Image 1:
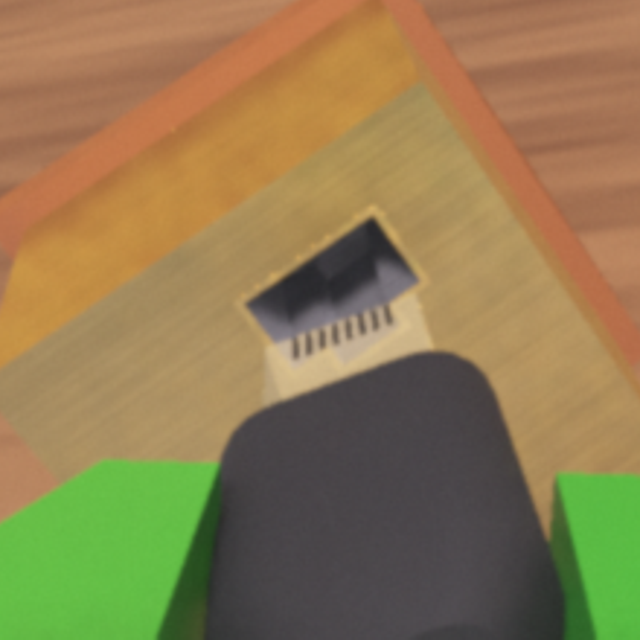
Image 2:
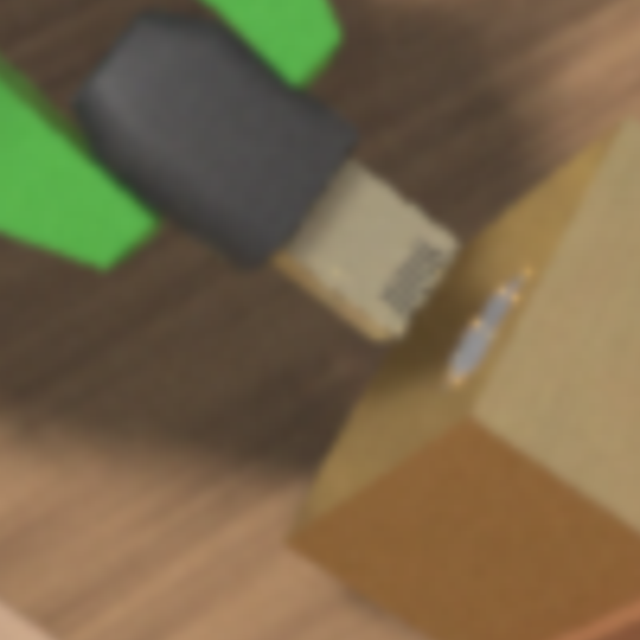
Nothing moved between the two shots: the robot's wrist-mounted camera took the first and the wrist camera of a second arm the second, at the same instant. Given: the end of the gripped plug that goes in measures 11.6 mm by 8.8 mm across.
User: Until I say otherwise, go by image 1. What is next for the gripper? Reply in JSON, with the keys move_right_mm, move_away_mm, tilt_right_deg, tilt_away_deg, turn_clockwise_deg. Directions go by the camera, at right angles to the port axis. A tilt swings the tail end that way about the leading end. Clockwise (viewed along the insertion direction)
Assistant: {"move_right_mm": -0.5, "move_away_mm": -1.8, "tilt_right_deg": 2, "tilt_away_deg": 5, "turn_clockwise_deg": -16}
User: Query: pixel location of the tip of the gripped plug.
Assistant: (353, 359)
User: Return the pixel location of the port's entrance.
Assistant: (333, 292)
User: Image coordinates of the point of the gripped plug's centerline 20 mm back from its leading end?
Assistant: (373, 507)
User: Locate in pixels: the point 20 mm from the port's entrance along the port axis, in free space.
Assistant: (361, 434)
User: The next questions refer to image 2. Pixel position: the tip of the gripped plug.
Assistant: (418, 293)
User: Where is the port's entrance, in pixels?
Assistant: (485, 330)
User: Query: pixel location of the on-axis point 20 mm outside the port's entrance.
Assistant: (323, 217)
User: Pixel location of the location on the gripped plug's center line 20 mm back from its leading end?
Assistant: (262, 173)
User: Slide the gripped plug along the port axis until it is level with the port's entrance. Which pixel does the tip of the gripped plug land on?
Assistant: (478, 334)
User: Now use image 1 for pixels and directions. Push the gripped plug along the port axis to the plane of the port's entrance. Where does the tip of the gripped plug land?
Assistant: (343, 311)
